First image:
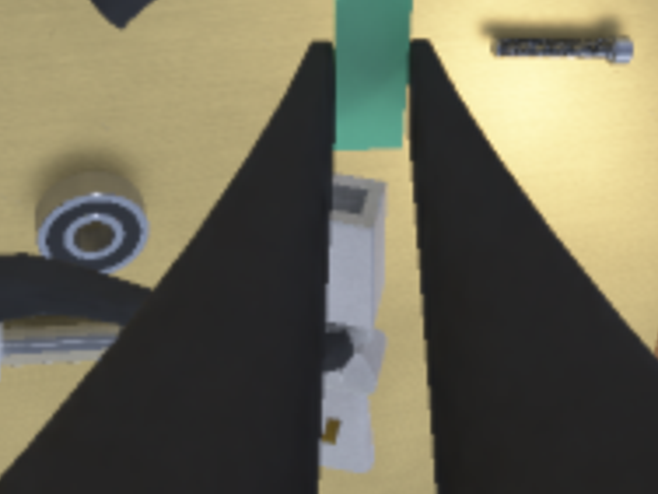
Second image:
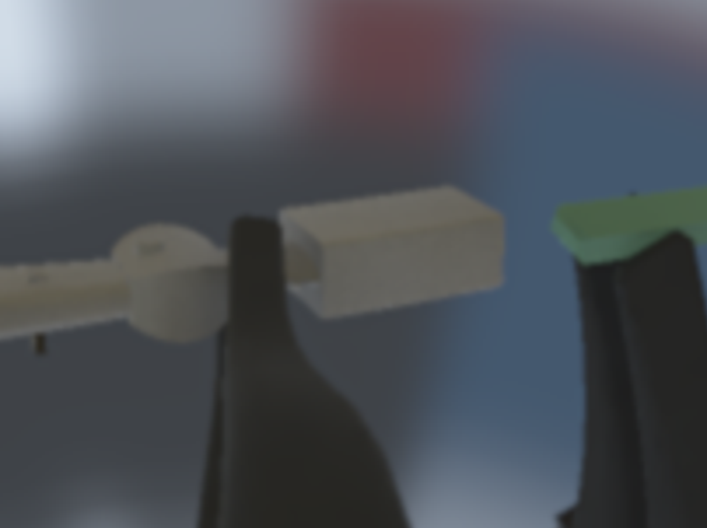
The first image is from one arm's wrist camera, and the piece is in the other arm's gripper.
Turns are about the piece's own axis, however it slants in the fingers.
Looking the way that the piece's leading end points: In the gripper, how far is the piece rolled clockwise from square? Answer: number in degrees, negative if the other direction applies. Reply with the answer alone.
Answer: -17

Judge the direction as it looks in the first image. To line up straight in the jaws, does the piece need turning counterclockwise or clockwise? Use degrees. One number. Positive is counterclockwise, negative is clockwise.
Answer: +17

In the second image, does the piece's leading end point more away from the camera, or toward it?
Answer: away
